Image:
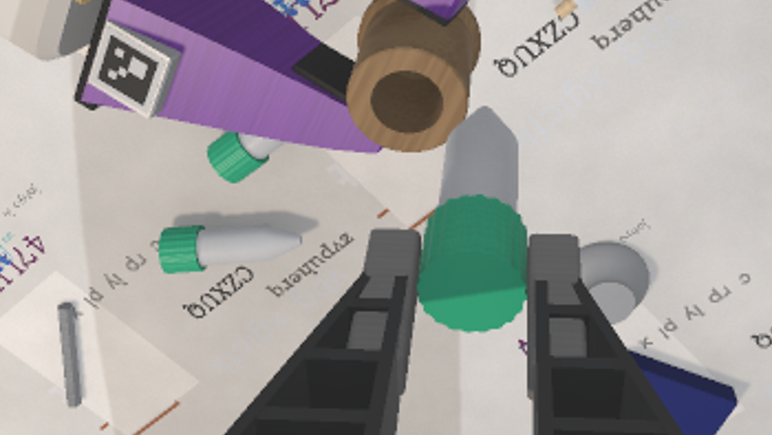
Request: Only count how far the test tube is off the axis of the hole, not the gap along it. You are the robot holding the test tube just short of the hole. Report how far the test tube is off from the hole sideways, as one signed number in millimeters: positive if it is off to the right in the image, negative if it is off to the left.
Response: +15.6 mm
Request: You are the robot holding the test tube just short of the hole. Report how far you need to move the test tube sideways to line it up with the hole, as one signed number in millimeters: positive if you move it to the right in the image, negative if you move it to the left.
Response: -15.6 mm
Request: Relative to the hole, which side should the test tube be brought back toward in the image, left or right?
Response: Left
